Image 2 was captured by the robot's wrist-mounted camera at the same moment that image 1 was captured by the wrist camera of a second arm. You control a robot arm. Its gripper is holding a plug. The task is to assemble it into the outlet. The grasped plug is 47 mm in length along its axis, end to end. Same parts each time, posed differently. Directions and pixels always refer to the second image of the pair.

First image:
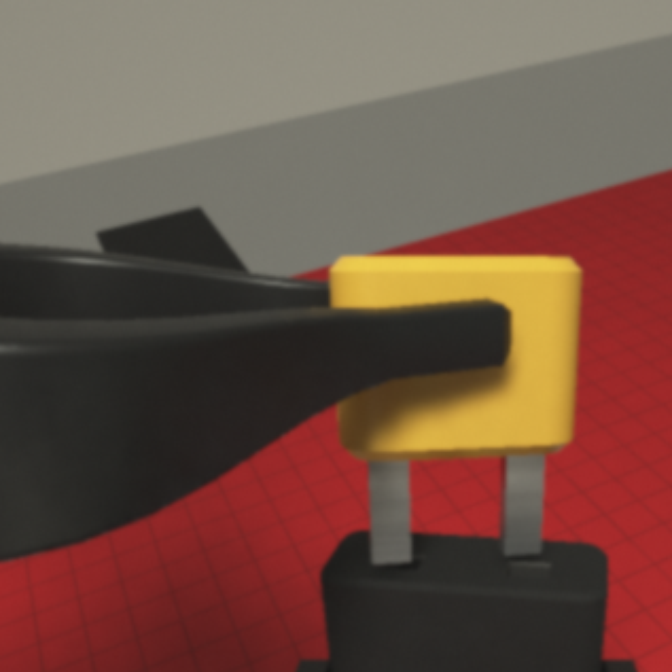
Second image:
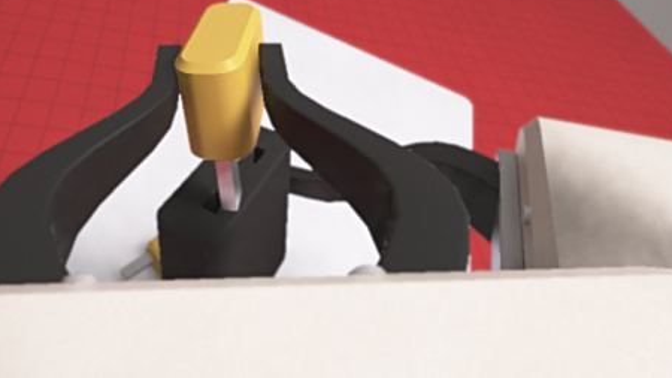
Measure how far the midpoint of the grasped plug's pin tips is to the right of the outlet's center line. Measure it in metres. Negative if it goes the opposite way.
0.001
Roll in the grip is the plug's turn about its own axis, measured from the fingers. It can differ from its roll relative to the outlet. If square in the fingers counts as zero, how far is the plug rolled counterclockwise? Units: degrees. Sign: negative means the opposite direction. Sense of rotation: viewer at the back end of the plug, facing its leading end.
-14
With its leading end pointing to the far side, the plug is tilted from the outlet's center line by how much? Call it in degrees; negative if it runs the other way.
-3

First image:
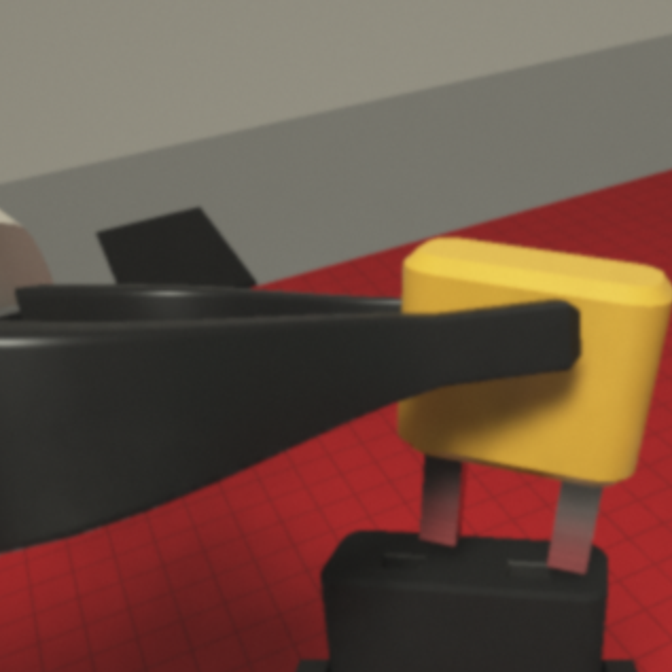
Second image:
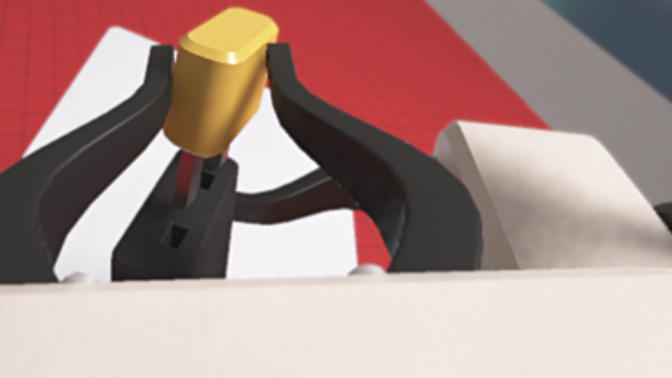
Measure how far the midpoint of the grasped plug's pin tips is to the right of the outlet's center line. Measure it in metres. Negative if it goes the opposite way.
0.002
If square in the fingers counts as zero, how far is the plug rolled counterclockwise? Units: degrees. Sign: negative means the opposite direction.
-24
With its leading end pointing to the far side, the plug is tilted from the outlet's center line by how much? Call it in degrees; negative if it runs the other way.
-5

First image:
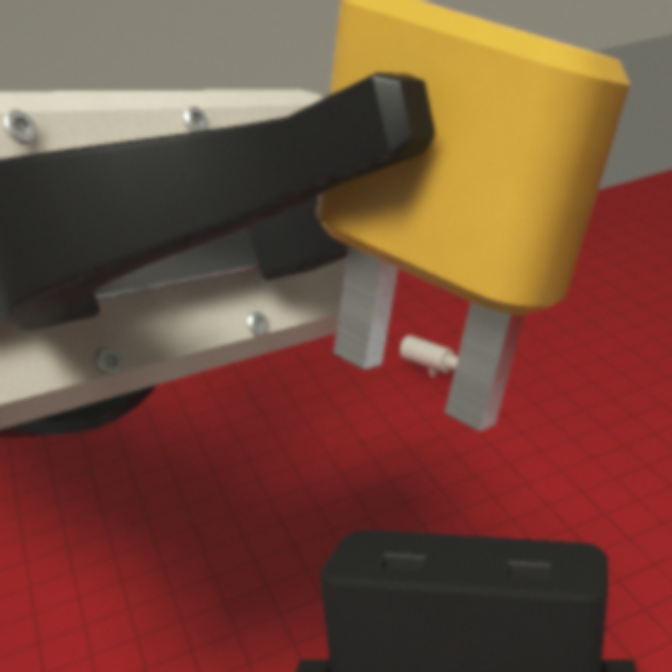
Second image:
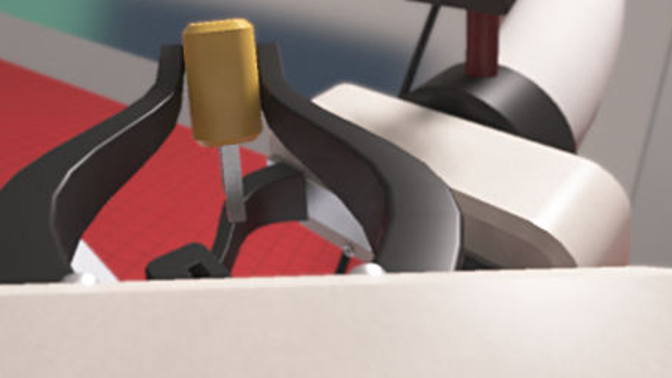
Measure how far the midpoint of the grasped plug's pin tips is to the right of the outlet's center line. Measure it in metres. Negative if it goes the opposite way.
0.006
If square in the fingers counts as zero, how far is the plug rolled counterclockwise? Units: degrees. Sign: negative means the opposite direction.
3
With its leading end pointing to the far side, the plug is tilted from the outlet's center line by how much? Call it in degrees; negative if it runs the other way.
-16

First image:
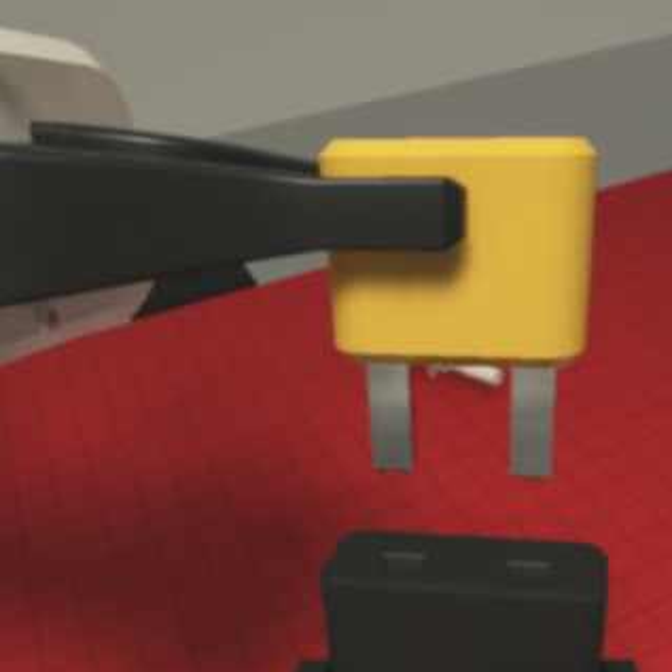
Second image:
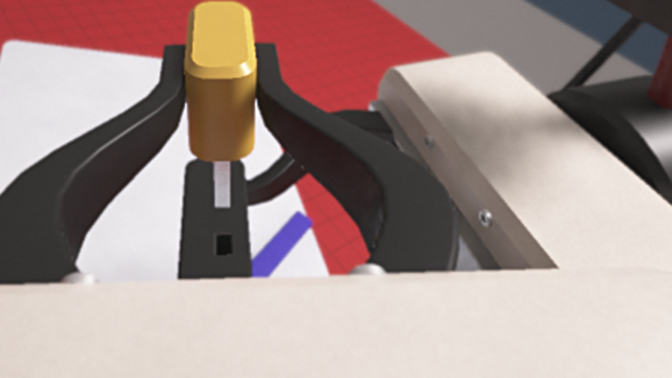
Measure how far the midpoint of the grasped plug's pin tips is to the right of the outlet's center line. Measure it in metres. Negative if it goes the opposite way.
0.000
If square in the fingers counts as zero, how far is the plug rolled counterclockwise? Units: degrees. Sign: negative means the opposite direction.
0
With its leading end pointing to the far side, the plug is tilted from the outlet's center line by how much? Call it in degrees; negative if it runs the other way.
0
